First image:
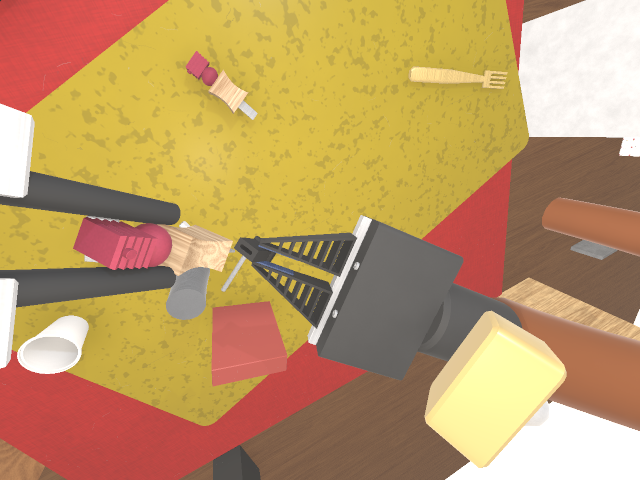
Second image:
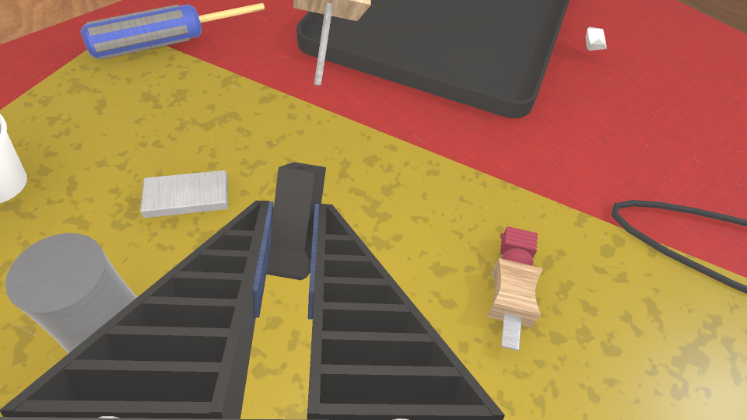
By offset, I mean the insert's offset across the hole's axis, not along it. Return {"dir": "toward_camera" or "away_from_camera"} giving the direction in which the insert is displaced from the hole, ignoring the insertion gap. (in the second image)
{"dir": "toward_camera"}

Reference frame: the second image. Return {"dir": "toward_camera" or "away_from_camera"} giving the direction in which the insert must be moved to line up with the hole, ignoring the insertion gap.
{"dir": "away_from_camera"}

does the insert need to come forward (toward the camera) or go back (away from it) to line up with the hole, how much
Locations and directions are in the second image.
back, 1 mm

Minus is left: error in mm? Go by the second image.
1 mm

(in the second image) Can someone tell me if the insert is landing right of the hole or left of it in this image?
It's landing right of it.

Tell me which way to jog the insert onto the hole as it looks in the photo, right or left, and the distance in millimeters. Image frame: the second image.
Left, 1 millimeter
